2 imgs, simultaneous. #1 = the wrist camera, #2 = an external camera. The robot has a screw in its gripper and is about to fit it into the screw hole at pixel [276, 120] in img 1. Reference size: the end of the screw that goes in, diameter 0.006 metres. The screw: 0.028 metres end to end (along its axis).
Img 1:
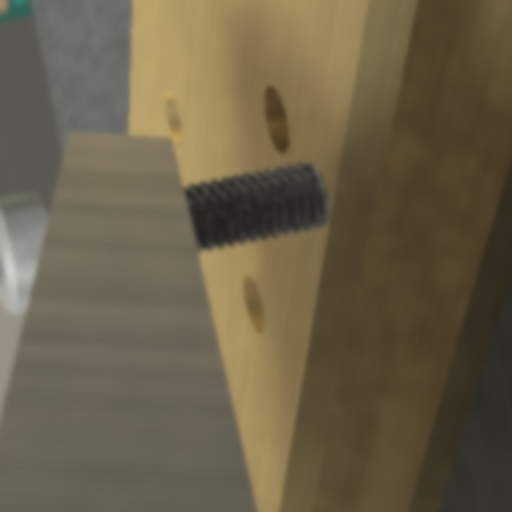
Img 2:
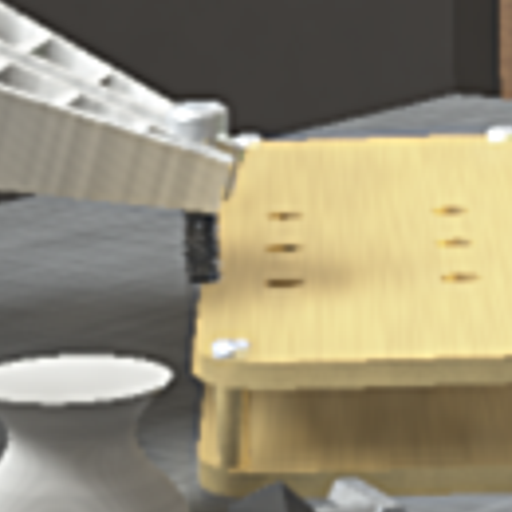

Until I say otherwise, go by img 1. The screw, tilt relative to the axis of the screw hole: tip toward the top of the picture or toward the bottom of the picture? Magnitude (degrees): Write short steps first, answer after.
Tip at [316, 194]
20 mm back along its center line: [89, 239]
If it were straight, that would be at [89, 243]
The difference has a component of 4.2 px toward the top of the picture
At about 12.37 px/mm, that's 4.2 / 12.37 = 0.3 mm
Its tail end leans asin(0.3 / 20) = 1° that way, so its tip points toward the bottom of the picture
Answer: 1° down

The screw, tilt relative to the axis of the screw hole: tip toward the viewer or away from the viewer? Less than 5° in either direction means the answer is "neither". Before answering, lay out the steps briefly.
If it were straight, the screw would be seen about 72° from end-on
It's seen about 69° from end-on
Its tail end leans 72 - 69 = 3° toward the viewer, so its tip points away from the viewer
Answer: neither

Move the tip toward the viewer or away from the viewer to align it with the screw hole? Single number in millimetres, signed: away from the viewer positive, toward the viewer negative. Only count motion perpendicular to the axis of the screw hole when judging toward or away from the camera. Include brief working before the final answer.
Img 1: tip at [316, 194], screw hole at [276, 120]
Img 2: tip at [203, 281], screw hole at [283, 283]
Let g be the gap along the axis, d the offset away from img 1's camera, and s the offset downward in img 1
s ≈ 7.1 mm
In img 1 it looks -2.0 mm out along the axis: 0.95 g + 0.3 d - 0.01 s = -2.0
In img 2 it looks -12.6 mm across the axis (right is positive): 0.64 d - 0.76 s = -12.6
Solving: g = 1.5 mm, d = -11.3 mm
Answer: 11.3

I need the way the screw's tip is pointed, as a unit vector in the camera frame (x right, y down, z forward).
[0.96, -0.16, 0.25]

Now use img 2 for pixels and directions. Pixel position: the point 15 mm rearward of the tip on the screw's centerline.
[199, 188]

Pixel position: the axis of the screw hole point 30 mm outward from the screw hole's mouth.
[278, 94]

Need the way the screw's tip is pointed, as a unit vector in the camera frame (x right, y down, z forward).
[0.05, 0.95, 0.31]

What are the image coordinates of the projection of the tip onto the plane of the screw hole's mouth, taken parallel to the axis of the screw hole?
[203, 290]

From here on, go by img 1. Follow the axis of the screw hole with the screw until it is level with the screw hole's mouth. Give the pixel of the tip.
[332, 190]

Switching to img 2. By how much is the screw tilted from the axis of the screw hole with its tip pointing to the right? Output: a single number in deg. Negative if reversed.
1
